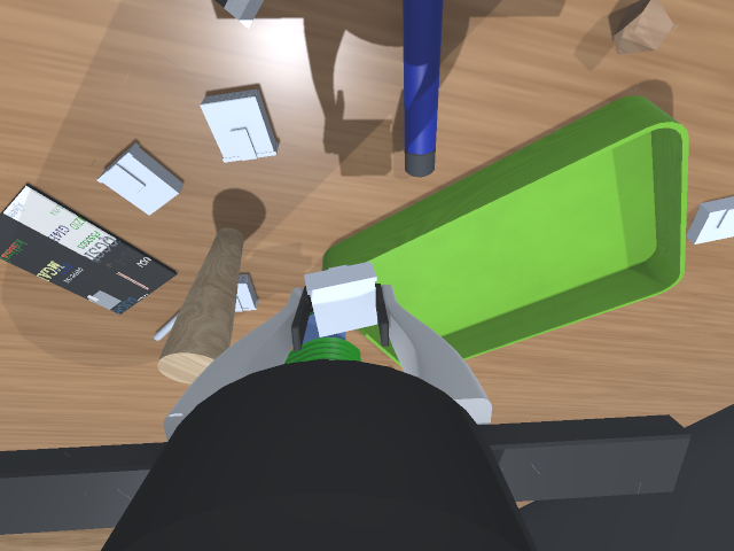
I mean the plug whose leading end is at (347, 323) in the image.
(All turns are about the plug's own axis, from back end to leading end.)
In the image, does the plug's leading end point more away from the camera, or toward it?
Away

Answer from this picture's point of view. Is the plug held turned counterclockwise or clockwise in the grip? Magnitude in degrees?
Counterclockwise, 11°

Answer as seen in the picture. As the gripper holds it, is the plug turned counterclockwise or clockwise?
Counterclockwise
